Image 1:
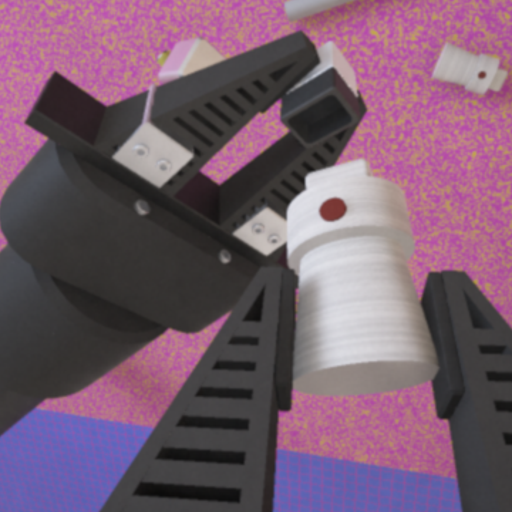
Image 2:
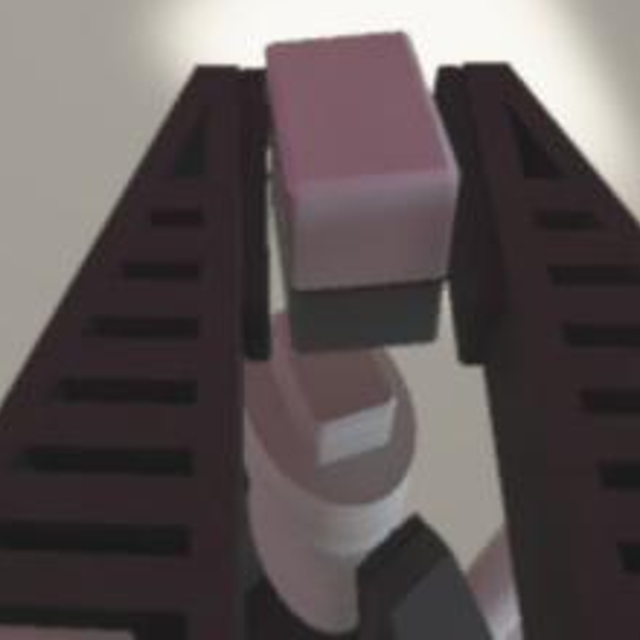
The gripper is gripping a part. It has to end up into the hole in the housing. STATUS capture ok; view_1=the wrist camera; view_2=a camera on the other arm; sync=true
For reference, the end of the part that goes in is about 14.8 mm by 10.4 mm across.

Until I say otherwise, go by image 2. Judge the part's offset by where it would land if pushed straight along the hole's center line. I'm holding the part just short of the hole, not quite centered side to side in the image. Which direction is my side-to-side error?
Leftward.

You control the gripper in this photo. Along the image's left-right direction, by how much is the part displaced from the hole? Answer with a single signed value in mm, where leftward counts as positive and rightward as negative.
+2 mm

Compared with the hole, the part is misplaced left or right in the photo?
Left

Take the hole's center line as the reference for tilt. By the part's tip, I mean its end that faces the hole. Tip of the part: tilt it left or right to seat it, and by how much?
Left by 4°

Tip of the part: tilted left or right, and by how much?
Right by 4°

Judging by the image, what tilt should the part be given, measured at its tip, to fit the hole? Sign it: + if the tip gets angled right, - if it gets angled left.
-4°

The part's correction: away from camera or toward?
Toward the camera.
